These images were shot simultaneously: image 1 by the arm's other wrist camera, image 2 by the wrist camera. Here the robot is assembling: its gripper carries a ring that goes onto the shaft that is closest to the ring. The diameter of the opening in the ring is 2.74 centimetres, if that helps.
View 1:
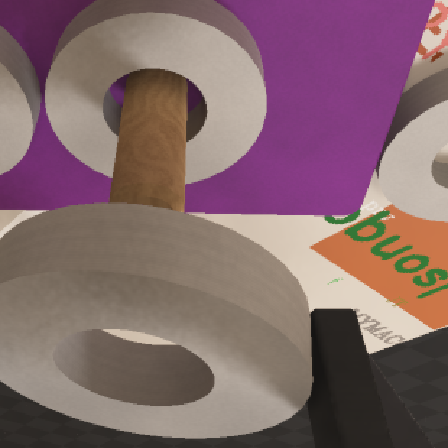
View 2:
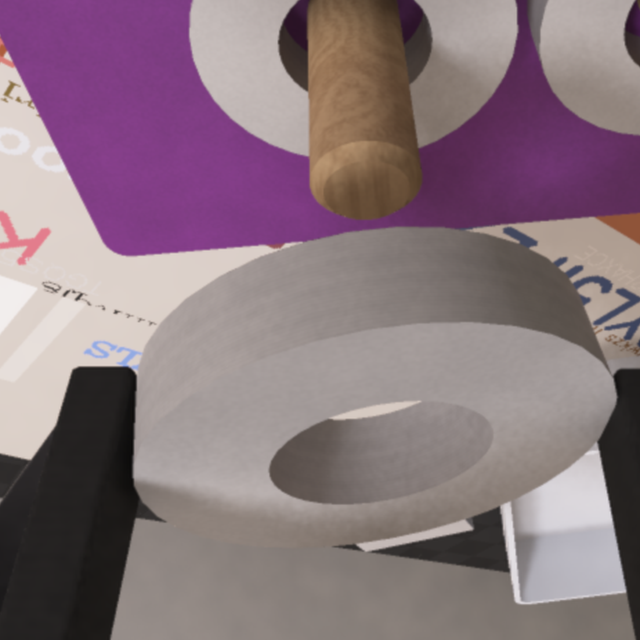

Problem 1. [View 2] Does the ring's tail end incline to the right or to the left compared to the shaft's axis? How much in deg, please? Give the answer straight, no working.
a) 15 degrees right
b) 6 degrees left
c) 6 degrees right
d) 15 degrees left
c
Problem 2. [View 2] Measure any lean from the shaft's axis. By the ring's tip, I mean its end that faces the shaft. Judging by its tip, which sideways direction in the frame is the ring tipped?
Left
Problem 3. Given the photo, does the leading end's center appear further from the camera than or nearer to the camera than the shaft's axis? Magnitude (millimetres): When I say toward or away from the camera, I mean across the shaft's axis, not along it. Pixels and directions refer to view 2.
Further, 5.6 mm
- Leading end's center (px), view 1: [144, 307]
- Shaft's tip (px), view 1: [145, 215]
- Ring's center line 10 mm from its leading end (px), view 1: [135, 358]
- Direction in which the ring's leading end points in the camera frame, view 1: [0.16, -0.73, 0.67]
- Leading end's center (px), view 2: [367, 368]
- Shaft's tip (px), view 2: [367, 191]
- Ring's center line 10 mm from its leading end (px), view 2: [380, 440]
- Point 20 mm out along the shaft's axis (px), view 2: [375, 303]
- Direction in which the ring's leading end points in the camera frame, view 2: [-0.17, -0.74, 0.66]
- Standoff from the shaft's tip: 26.3 mm
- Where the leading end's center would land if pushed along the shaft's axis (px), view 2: [357, 217]
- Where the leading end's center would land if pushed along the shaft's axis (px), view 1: [152, 198]
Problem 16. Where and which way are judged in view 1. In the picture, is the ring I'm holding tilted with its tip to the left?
No
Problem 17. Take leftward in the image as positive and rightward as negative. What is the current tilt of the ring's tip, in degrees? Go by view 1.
-6°
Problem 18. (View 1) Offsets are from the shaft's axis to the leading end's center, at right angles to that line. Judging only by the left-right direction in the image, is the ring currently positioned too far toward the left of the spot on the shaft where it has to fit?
No
